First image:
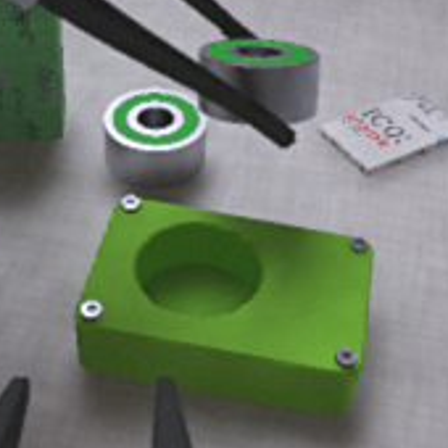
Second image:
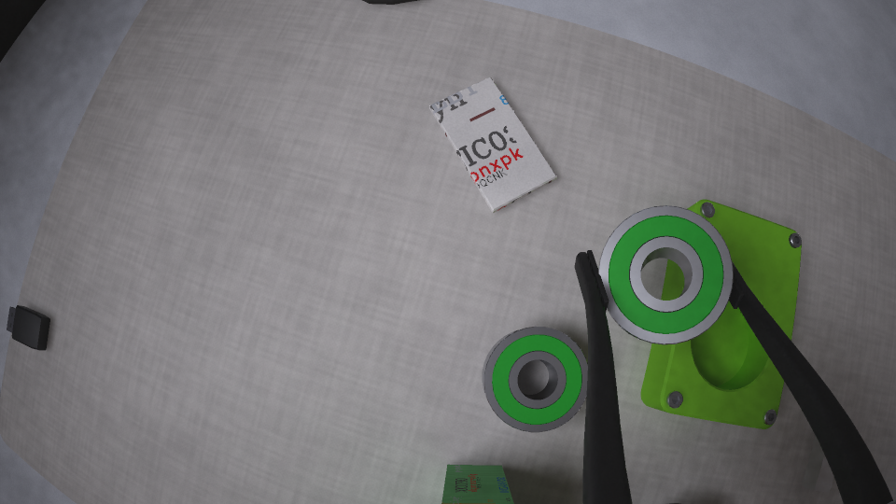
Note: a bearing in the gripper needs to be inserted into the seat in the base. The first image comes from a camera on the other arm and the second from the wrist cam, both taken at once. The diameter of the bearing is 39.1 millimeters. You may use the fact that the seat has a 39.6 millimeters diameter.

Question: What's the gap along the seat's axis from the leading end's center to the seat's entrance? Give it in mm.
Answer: 29 mm
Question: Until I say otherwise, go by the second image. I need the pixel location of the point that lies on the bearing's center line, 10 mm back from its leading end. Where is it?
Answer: (664, 277)
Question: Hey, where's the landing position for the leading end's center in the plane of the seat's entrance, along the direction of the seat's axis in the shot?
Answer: (631, 291)
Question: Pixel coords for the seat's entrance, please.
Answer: (734, 340)
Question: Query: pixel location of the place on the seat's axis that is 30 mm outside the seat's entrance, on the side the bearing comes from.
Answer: (778, 337)
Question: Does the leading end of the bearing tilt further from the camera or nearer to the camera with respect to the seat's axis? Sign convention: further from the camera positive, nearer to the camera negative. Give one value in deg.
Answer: 20
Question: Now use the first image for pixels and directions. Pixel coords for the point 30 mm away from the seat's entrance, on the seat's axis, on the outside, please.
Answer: (204, 196)
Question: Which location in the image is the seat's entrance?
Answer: (198, 267)
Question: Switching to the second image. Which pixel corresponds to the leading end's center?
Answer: (661, 281)
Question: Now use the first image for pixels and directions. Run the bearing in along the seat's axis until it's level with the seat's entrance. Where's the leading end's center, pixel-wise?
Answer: (249, 173)
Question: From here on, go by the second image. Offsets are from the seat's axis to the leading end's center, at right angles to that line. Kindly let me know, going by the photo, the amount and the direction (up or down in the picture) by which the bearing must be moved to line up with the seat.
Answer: Down, 25 mm
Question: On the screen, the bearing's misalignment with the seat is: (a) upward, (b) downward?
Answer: (a) upward
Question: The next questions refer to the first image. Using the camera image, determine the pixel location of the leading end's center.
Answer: (257, 107)
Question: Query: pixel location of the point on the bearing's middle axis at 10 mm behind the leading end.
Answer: (258, 78)
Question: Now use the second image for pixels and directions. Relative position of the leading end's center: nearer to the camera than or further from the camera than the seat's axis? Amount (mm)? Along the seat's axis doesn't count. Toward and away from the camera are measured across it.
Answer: 43 mm nearer
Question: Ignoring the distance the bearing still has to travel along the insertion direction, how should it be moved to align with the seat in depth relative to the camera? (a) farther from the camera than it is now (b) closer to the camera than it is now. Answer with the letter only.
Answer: a
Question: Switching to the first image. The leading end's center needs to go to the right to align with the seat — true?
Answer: No
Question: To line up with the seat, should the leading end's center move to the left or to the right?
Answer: Left
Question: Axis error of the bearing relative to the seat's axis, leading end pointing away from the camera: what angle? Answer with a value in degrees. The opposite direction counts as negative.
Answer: -19
